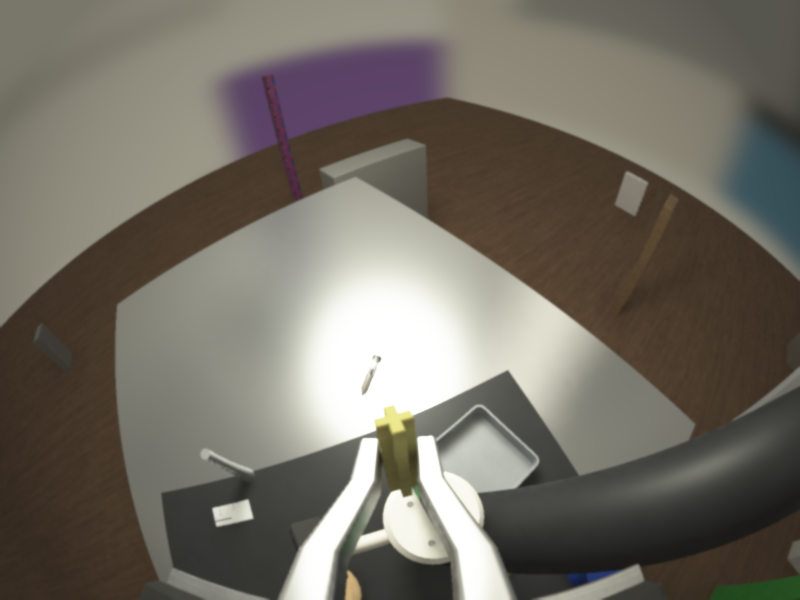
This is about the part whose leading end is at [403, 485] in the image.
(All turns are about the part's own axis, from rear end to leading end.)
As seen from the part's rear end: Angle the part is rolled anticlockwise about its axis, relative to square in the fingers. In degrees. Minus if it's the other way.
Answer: +17
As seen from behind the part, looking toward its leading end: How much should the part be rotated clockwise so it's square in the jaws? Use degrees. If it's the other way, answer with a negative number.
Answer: +17
